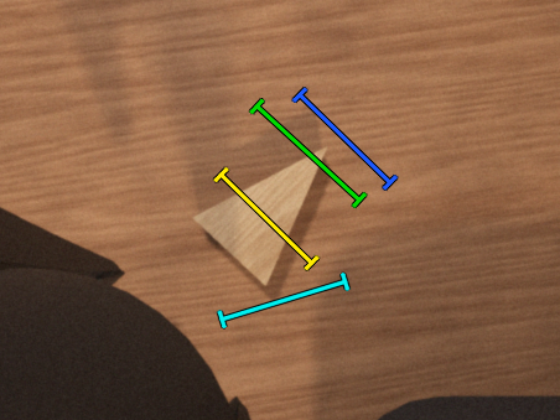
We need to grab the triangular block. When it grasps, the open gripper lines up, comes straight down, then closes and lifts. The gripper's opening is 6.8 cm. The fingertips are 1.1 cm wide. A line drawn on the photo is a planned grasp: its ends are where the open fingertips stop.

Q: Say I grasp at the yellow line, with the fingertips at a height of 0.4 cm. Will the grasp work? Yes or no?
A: Yes
